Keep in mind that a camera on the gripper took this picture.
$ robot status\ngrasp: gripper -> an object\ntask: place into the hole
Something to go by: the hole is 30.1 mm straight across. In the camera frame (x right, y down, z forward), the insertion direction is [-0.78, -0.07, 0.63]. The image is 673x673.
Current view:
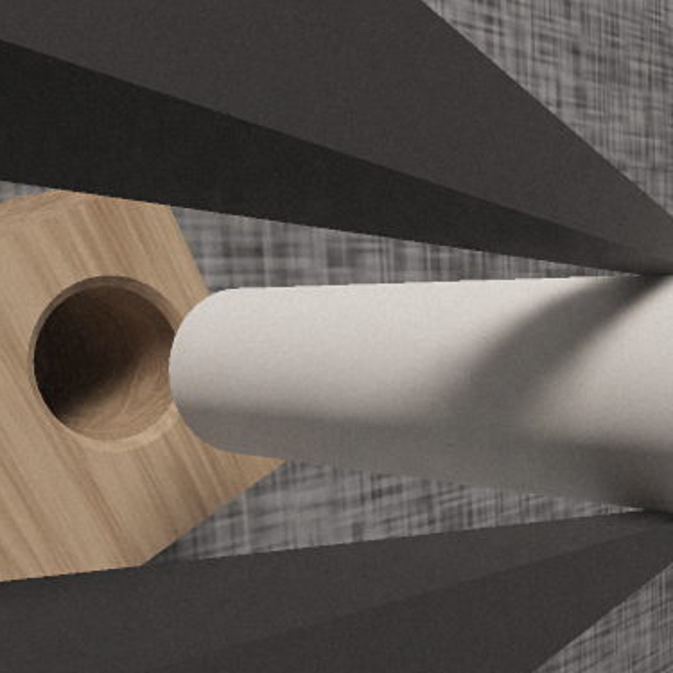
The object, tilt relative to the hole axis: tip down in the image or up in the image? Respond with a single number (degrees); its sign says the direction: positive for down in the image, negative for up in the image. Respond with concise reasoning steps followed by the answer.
Tip at [240, 371]
50 mm back along its center line: [451, 382]
If it were straight, that would be at [451, 381]
The difference has a component of 0.6 px down in the image
At about 7.14 px/mm, that's 0.6 / 7.14 = 0.1 mm
Its rear end leans asin(0.1 / 50) = 0° that way
=> 0
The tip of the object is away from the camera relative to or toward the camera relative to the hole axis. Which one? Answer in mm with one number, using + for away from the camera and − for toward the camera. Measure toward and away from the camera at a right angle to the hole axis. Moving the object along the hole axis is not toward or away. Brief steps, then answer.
Tip at [240, 371], hole at [116, 364]
Gap along the axis ≈ 39.4 mm
Pushed straight in, it lands at [120, 365]
Its miss has a component of 3.8 px away from the camera
Scale that way ≈ 4.89 px/mm
Offset = 3.8 / 4.89 = 0.8 mm
=> +0.8
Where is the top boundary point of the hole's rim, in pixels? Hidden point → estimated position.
[119, 286]
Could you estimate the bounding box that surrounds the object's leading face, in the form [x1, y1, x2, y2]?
[173, 297, 299, 444]
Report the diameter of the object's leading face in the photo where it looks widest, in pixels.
147 px
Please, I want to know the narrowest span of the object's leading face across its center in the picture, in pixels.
125 px
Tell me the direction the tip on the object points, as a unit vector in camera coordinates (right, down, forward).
[-0.78, -0.07, 0.62]
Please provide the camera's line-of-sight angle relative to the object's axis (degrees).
35 degrees
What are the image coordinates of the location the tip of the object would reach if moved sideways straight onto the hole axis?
[236, 369]
